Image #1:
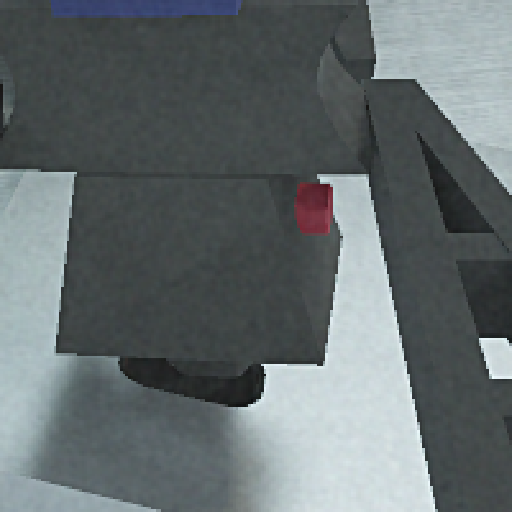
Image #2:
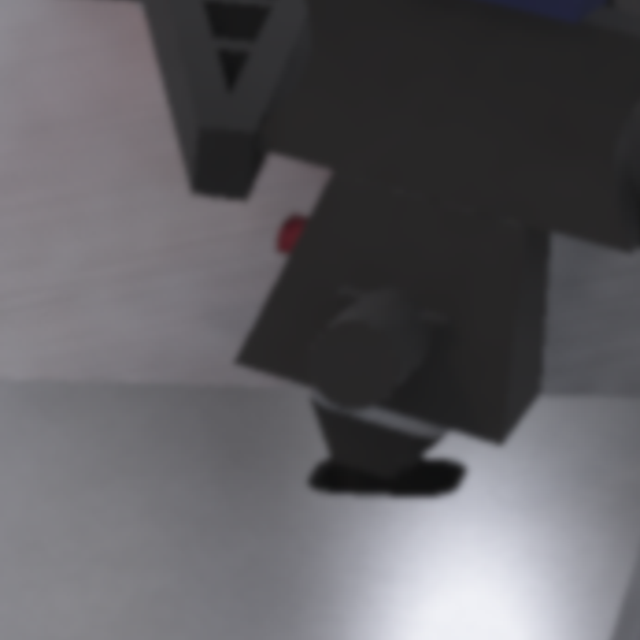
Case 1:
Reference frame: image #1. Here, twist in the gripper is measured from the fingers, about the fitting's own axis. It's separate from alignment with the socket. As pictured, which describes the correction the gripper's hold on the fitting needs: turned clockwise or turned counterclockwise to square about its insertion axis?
It needs to be turned counterclockwise.
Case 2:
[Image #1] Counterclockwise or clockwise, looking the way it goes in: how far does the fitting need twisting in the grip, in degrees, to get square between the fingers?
counterclockwise, 11 degrees
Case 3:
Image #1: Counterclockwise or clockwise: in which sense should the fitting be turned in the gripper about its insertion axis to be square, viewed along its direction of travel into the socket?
Counterclockwise
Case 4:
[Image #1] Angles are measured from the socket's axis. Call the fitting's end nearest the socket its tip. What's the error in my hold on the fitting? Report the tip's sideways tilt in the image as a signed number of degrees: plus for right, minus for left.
15°
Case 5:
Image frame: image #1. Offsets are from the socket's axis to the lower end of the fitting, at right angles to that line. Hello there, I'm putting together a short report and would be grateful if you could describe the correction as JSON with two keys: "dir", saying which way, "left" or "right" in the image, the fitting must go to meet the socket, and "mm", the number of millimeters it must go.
{"dir": "left", "mm": 1}
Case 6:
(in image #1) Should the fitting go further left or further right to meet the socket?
left
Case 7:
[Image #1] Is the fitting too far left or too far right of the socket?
right
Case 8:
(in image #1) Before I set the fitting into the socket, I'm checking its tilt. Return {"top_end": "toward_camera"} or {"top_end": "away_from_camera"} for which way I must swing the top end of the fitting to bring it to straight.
{"top_end": "away_from_camera"}
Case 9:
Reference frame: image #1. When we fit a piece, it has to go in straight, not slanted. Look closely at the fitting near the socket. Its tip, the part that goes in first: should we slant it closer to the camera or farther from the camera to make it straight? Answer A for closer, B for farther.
A
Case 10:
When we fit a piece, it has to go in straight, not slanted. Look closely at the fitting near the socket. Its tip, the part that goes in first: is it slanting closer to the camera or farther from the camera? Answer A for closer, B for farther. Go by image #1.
B
